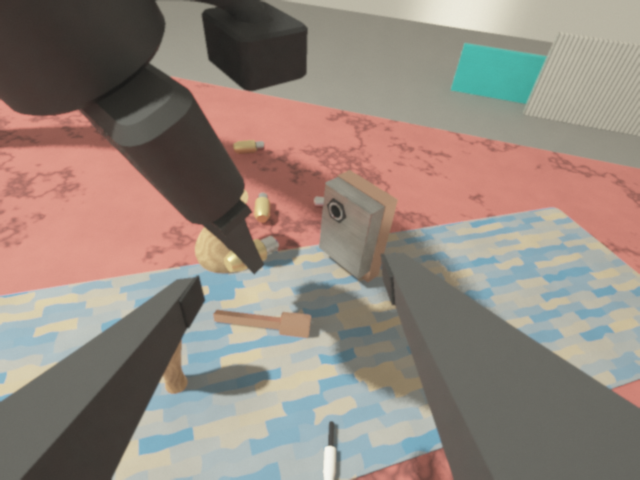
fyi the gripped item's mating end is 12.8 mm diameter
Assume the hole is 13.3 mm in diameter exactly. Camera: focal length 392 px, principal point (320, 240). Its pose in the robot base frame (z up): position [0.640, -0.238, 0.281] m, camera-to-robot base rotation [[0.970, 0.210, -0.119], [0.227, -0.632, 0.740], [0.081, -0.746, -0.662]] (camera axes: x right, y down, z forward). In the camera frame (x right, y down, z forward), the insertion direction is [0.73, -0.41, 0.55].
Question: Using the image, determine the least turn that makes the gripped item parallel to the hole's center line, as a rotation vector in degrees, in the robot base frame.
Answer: [1, -1, 1]
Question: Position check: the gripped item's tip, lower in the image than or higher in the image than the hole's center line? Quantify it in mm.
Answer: 0.0 mm
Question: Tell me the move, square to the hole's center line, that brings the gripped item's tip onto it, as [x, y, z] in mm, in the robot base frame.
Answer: [0.0, 0.0, 0.1]
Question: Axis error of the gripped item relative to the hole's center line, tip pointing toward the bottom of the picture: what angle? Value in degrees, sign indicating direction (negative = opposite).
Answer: 2
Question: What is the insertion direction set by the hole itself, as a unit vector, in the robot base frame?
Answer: [0.56, 0.83, 0.00]
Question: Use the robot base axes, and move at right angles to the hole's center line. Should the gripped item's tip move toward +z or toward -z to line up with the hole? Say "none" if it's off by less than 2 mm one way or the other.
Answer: none
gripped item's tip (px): (275, 242)
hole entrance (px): (335, 211)
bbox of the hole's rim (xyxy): [330, 204, 341, 218]
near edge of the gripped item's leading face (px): (277, 241)
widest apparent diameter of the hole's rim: 15 px
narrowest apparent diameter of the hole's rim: 9 px
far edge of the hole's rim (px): (331, 213)
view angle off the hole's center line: 53°
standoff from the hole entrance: 67.0 mm
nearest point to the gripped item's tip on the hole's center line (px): (275, 242)
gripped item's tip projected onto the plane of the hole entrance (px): (335, 211)
